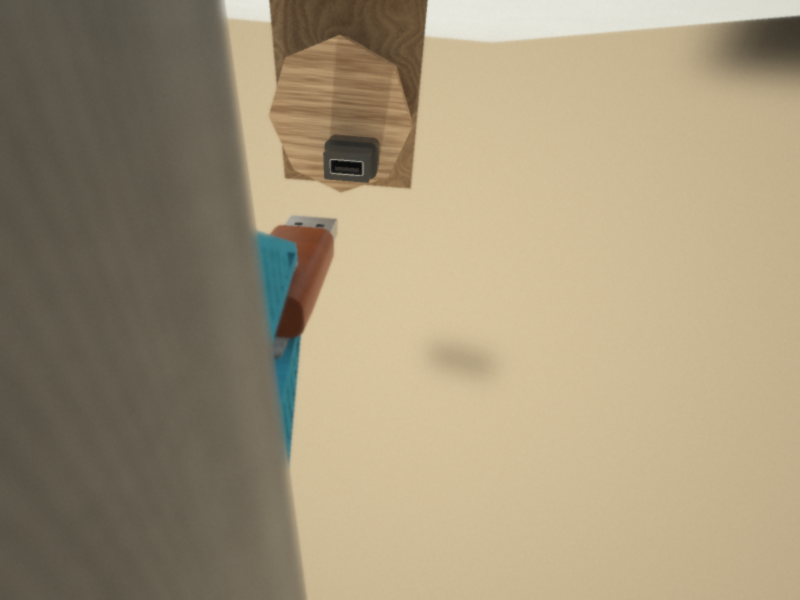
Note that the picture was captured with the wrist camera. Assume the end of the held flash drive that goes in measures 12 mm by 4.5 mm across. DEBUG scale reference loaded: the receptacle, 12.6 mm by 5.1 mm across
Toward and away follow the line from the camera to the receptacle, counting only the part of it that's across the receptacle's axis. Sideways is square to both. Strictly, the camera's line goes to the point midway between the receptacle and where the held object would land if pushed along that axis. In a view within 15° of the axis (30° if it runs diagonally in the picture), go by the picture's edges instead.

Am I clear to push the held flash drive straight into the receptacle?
Yes. It's lined up and straight, so push it straight in.
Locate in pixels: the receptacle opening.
[346, 167]
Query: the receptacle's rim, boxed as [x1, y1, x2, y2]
[330, 159, 362, 175]
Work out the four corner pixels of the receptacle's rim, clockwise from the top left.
[330, 159], [362, 162], [362, 175], [330, 172]
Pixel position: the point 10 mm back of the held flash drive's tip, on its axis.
[305, 240]
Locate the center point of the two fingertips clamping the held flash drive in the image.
[283, 284]
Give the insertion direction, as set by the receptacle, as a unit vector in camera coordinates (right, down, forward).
[0.02, -0.54, 0.84]
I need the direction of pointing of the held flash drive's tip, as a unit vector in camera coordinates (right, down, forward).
[0.02, -0.54, 0.84]
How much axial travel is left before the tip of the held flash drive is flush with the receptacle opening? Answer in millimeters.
59 mm
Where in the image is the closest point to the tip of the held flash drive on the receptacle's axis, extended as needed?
[314, 224]
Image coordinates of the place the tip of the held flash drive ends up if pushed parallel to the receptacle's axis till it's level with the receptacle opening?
[346, 167]
